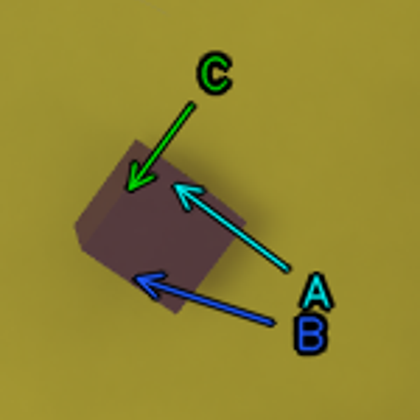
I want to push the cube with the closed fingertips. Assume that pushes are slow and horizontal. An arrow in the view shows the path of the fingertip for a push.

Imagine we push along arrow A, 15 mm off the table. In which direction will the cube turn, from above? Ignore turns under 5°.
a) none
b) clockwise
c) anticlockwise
c
